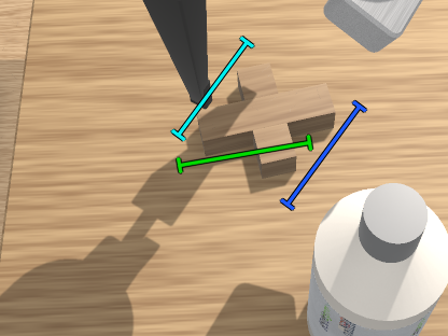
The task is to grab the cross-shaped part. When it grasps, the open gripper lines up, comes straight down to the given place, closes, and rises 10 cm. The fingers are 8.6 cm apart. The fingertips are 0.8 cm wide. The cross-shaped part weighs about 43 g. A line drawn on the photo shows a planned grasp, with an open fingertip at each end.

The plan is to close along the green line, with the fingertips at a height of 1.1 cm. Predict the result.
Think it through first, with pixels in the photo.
Open fingertips: [179, 165] and [309, 142]
Way in: clear.
The fingers overlap it by 1.2 cm from their tips.
Width at the pads: 2.4 cm
Once gripped, the pads press on it about 10° from head-on.
Weight: about 43 g
Center of mass: [265, 119], 2.2 cm horizontally from the middle of where it's gripped
The pads can hold that.
Answer: It's held firmly, and lifts cleanly.
